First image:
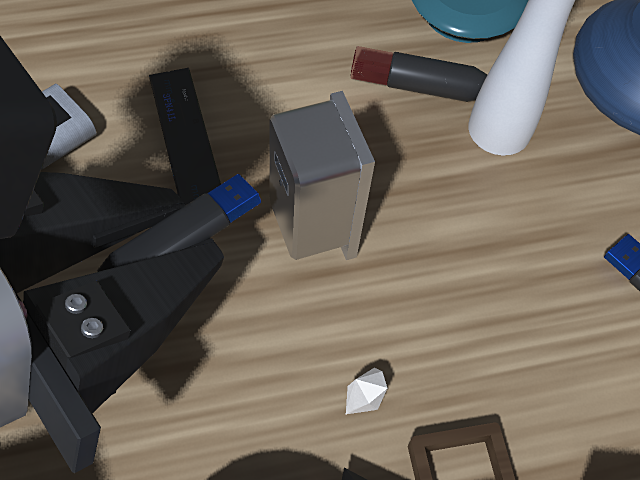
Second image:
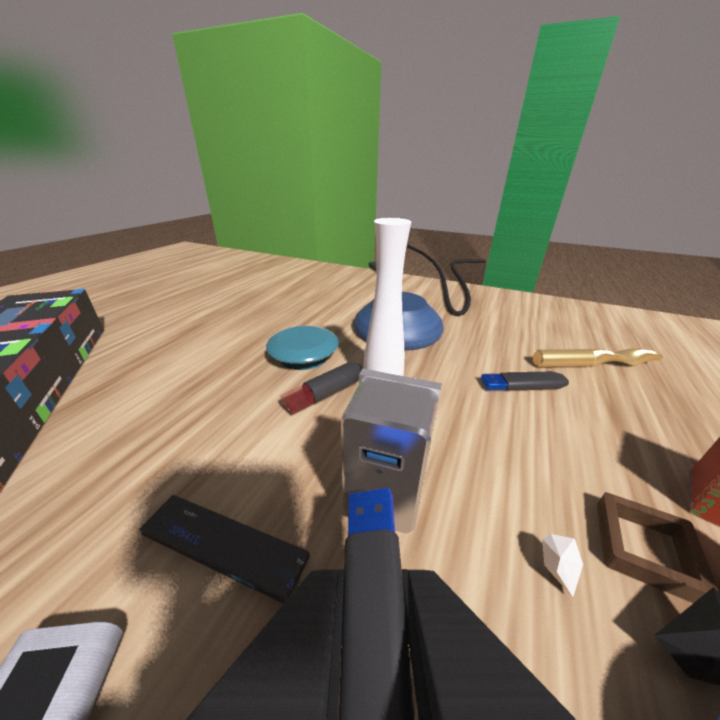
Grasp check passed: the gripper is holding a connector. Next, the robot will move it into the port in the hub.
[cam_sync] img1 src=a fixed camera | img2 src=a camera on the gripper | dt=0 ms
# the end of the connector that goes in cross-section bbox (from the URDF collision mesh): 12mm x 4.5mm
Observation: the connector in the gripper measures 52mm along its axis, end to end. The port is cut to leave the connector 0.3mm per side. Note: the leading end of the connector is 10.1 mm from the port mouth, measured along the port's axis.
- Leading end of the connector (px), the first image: (250, 187)
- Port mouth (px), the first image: (281, 173)
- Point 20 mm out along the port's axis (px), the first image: (218, 189)
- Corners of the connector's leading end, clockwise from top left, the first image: (238, 172), (258, 193), (262, 202), (242, 182)
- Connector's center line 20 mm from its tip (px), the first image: (196, 222)
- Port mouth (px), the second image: (381, 458)
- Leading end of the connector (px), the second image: (370, 494)
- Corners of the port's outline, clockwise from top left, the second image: (361, 448), (401, 458), (400, 469), (361, 459)
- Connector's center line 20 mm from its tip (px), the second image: (372, 572)
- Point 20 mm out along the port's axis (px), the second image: (361, 517)
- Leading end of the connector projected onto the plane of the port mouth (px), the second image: (379, 467)
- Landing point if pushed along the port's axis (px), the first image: (280, 179)
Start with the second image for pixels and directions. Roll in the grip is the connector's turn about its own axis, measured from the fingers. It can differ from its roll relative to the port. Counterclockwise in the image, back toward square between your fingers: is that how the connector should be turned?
No
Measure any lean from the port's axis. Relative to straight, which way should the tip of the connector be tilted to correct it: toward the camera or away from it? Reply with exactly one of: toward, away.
away
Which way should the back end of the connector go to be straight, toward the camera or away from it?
Toward the camera, by 2°.
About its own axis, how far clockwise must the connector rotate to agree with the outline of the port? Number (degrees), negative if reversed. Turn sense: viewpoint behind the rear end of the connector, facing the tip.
16
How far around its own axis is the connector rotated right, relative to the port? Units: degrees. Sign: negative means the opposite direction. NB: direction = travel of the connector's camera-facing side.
-16
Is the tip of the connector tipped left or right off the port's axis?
Left
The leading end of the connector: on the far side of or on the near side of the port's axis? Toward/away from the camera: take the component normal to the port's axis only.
Far side
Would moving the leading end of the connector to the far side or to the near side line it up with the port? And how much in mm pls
4.0 mm to the near side
